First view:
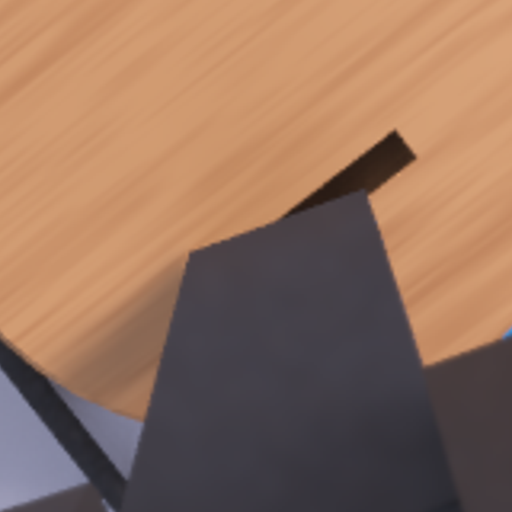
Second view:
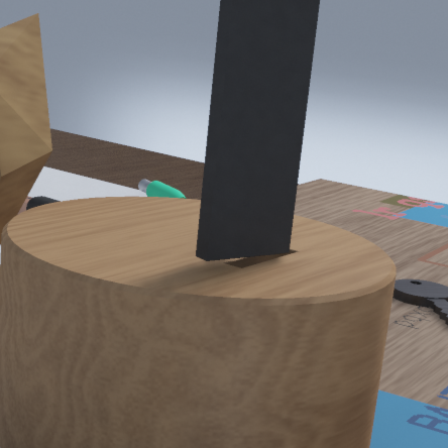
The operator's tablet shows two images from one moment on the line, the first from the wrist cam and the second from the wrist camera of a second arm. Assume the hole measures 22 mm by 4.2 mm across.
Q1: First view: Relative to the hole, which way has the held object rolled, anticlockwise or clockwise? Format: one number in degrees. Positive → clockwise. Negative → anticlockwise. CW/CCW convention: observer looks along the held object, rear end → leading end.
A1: 17.8

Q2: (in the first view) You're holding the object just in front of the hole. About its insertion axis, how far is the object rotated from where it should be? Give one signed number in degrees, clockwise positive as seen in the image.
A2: +17.8°

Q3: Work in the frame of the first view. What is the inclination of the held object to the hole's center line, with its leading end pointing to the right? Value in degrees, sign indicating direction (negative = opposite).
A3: 0.0

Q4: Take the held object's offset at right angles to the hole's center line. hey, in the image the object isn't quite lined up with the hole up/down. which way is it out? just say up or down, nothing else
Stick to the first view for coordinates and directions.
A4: down

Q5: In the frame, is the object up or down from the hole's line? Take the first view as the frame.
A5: It's down from the line in the frame.

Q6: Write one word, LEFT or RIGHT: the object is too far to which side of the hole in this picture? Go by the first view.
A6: LEFT

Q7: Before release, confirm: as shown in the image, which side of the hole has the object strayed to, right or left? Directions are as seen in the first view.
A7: Left
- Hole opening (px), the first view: x=330, y=202
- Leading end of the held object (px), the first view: x=282, y=235
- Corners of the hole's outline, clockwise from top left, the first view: x=243, y=245, x=394, y=129, x=417, y=158, x=266, y=273
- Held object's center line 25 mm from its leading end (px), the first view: x=283, y=287
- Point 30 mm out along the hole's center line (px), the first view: x=340, y=260
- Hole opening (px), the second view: x=262, y=257
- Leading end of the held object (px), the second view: x=243, y=255
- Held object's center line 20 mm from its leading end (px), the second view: x=254, y=157
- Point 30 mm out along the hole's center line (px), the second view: x=279, y=112
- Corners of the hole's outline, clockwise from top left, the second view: x=224, y=263, x=281, y=246, x=298, y=251, x=241, y=267
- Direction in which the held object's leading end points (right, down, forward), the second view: [-0.11, 0.95, 0.29]
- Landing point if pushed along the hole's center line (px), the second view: x=242, y=261
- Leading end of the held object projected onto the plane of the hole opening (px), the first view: x=282, y=232
